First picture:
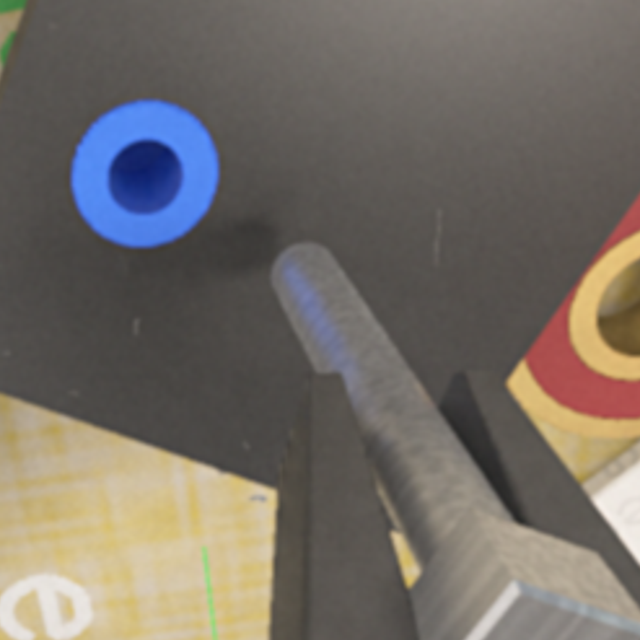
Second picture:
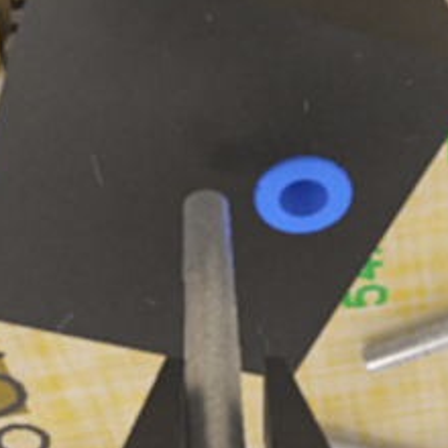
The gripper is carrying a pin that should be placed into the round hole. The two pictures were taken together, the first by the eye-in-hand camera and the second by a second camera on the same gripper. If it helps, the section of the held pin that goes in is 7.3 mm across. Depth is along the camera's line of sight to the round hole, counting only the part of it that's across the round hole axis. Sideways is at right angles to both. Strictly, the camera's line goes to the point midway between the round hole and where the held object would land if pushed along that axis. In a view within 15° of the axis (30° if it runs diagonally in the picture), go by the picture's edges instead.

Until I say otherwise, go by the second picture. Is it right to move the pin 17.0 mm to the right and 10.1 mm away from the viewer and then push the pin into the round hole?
Yes. It's already straight, so go ahead.
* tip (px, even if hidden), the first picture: [301, 269]
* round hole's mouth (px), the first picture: [145, 177]
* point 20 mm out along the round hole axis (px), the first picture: [160, 232]
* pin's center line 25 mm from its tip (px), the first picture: [356, 362]
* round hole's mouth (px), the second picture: [303, 198]
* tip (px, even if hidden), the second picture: [205, 202]
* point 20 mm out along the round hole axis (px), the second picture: [320, 282]
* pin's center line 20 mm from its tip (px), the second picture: [209, 296]
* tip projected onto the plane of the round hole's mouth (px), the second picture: [203, 167]
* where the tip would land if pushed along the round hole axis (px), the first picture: [286, 243]
